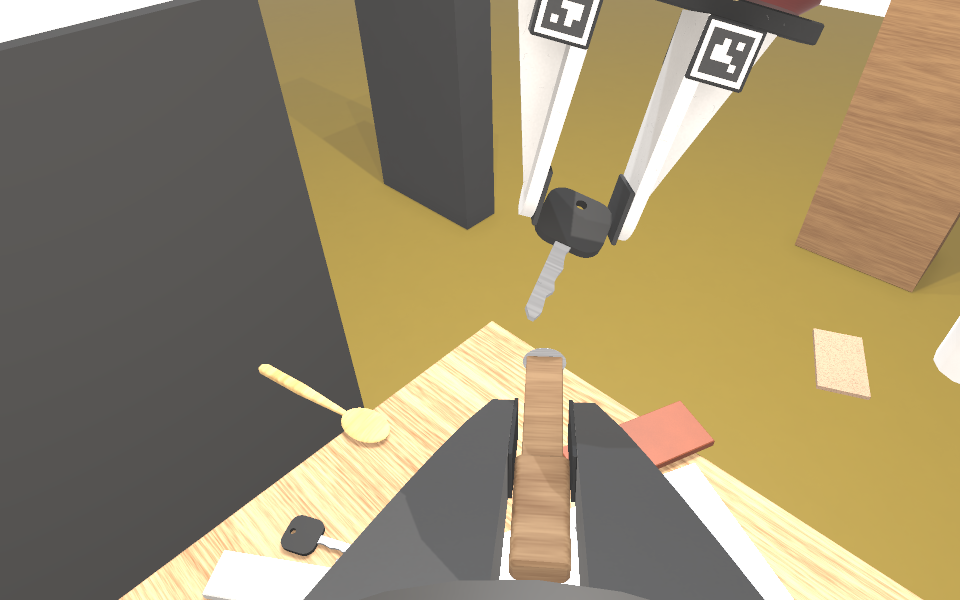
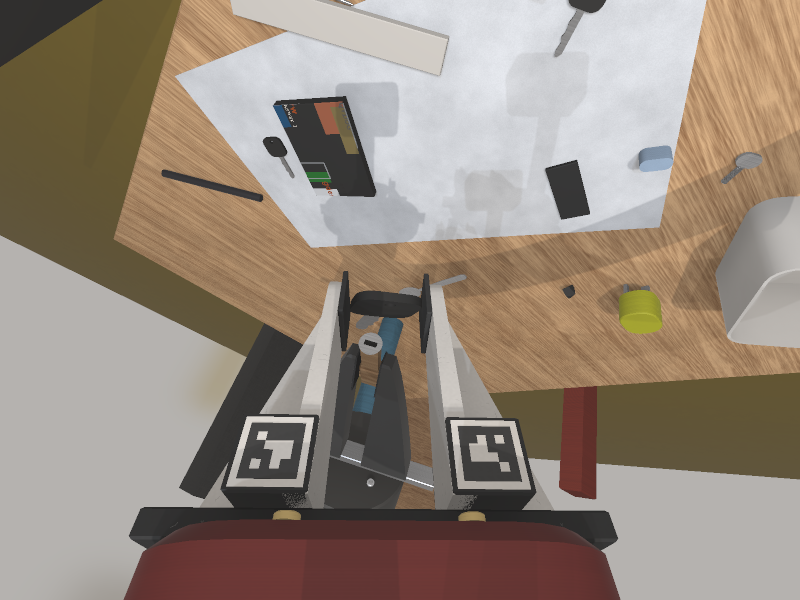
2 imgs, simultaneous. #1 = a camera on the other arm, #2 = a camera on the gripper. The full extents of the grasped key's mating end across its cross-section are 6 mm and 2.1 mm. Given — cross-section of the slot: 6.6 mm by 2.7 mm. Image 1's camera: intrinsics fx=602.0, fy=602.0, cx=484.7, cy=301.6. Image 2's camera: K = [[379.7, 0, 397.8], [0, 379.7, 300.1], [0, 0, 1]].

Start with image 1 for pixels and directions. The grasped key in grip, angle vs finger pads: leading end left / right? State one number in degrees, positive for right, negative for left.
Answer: -14

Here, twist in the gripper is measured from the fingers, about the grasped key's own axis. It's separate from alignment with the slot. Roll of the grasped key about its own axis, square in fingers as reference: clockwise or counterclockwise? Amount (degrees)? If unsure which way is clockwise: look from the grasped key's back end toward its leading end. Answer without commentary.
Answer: 1° clockwise

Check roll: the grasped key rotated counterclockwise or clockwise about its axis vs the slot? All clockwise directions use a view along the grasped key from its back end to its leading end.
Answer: Counterclockwise

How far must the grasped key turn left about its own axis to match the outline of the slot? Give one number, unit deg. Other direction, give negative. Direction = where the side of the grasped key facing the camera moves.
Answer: 17

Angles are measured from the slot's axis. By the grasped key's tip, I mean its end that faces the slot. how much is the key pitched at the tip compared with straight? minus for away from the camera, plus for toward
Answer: -10°

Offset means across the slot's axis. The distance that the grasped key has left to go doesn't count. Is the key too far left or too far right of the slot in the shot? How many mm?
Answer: Left, 4 mm

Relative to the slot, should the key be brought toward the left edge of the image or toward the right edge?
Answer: It should be brought toward the right edge.
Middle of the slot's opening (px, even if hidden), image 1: (544, 362)
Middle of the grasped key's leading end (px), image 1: (531, 318)
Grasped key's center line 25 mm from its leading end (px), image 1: (557, 259)
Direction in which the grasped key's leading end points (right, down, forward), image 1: [-0.38, 0.75, -0.54]
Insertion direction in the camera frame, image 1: [-0.09, 0.69, -0.72]
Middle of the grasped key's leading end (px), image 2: (361, 327)
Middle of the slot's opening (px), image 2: (370, 343)
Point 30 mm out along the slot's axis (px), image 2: (369, 316)
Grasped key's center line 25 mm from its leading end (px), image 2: (373, 315)
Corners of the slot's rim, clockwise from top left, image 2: (365, 339), (377, 343), (376, 347), (363, 344)
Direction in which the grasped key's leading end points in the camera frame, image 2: [-0.29, 0.25, 0.92]
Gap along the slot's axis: 17 mm
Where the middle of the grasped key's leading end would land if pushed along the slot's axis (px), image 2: (362, 341)
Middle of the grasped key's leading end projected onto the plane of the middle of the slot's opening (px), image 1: (529, 361)
